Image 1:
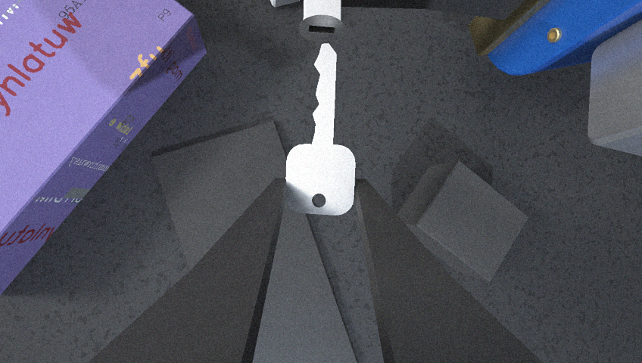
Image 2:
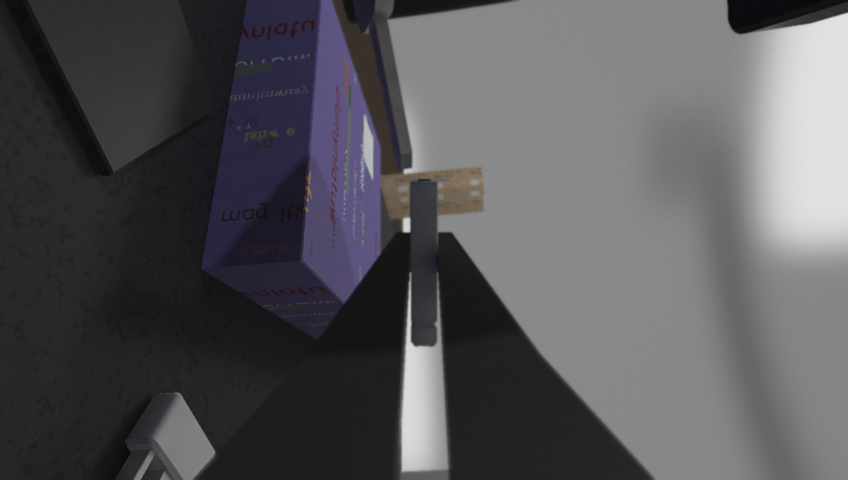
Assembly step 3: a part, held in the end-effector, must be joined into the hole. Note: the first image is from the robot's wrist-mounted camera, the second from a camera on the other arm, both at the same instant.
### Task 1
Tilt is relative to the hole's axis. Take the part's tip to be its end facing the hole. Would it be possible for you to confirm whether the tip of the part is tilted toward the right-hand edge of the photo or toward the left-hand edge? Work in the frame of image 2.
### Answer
It is tilted toward the right-hand edge.
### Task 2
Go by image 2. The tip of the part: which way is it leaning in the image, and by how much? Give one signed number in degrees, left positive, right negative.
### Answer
-11°
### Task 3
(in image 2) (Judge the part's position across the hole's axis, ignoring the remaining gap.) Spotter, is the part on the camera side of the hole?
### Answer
Yes
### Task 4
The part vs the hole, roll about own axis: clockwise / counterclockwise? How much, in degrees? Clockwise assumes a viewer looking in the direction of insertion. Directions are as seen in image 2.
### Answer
17° counterclockwise
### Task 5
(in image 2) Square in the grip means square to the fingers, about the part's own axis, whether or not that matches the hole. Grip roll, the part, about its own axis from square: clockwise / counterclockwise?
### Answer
Counterclockwise
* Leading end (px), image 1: (326, 45)
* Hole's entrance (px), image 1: (321, 29)
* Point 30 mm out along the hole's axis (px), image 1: (320, 135)
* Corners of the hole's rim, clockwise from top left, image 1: (309, 25), (335, 27), (333, 33), (308, 31)
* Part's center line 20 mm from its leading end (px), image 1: (323, 116)
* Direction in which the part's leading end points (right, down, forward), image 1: [0.04, -1.00, -0.02]
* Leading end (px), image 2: (405, 169)
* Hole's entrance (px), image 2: (424, 180)
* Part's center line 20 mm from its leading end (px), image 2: (385, 67)
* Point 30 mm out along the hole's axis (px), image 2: (424, 26)
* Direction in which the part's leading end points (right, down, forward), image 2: [0.19, 0.97, 0.17]
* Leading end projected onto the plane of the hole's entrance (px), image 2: (405, 180)
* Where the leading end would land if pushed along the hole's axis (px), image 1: (326, 37)
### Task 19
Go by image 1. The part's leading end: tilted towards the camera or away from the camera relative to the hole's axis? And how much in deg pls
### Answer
11° towards
